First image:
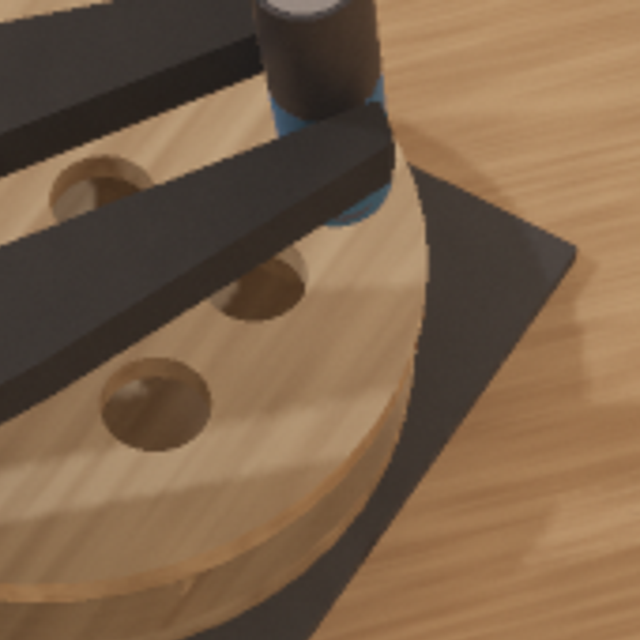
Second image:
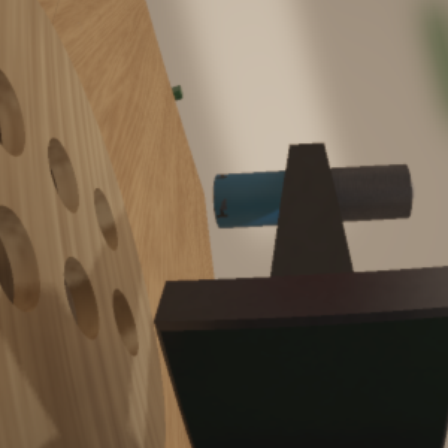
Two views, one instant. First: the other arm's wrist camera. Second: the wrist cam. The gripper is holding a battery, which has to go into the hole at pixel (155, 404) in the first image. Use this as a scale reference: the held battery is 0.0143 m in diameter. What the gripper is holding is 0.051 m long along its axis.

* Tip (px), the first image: (339, 179)
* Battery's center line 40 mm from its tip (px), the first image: (314, 11)
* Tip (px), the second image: (217, 201)
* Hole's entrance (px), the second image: (126, 322)
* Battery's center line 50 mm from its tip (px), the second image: (408, 191)
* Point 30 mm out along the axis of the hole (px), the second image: (250, 287)
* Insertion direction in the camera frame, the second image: [-0.96, 0.28, -0.08]
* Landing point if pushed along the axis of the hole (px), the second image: (120, 230)
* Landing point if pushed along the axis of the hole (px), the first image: (327, 305)

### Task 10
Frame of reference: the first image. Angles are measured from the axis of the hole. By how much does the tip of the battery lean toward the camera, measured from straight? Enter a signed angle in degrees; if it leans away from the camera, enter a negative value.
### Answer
-12°

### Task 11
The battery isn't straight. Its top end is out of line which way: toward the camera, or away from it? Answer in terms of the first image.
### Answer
toward

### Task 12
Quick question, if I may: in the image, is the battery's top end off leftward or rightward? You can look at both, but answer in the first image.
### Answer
It is off 8° leftward.

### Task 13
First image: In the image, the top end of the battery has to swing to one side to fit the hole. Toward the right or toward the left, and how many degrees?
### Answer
Toward the right, 8°

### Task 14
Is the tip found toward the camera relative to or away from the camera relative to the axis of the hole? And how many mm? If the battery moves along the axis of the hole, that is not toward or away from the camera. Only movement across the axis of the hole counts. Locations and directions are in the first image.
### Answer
Away, 18 mm

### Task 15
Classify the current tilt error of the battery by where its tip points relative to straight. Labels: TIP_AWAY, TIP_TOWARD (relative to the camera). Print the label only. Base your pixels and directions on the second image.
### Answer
TIP_AWAY
